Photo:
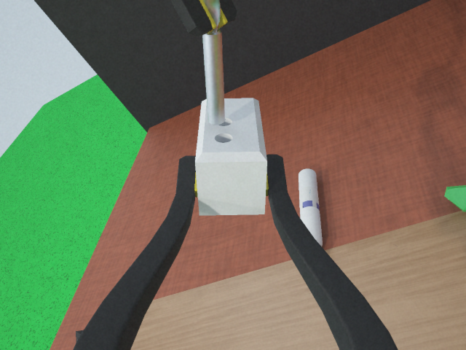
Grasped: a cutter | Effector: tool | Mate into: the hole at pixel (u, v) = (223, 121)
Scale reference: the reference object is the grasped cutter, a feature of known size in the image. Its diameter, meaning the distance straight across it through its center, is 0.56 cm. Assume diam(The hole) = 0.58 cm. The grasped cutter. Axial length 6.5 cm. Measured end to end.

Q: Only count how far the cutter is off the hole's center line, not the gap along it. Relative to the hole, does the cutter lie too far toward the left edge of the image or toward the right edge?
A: It lies too far toward the left edge.
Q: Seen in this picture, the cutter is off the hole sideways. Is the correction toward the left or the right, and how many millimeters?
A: Toward the right, 2 mm
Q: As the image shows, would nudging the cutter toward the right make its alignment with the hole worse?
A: No
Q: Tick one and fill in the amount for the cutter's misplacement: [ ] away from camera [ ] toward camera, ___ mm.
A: Toward camera, 5 mm
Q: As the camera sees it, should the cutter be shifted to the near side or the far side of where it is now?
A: the far side
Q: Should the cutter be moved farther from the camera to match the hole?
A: Yes
